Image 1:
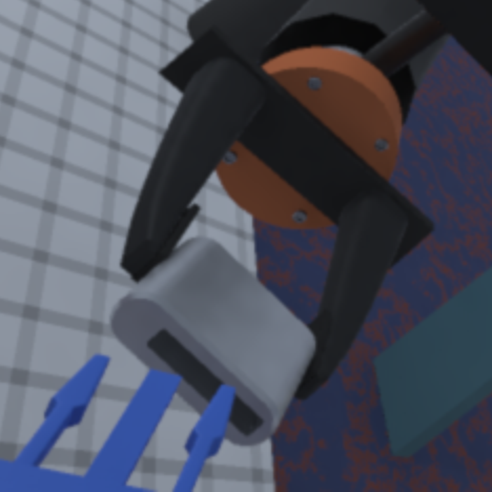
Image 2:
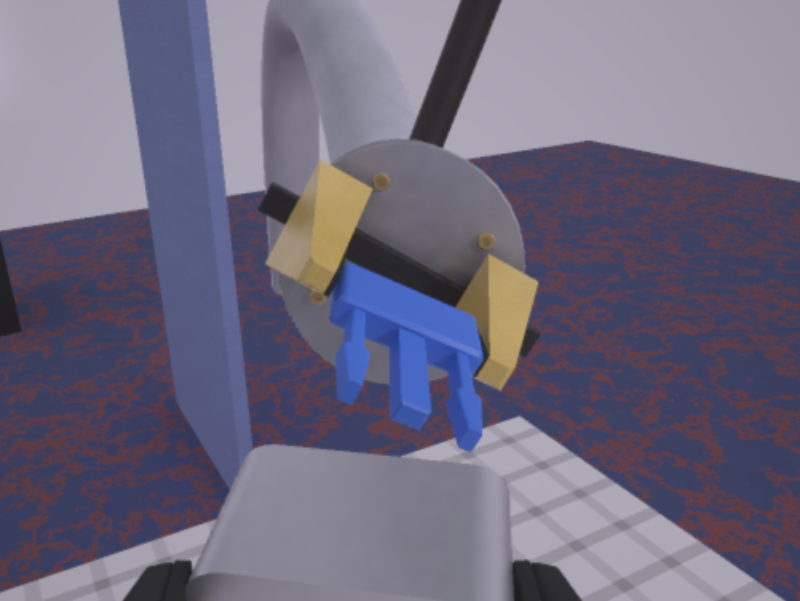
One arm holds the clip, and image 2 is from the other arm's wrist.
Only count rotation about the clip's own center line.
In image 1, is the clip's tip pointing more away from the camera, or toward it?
away
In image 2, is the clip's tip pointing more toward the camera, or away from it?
toward
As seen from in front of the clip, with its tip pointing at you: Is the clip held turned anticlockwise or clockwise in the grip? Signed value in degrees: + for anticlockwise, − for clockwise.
3
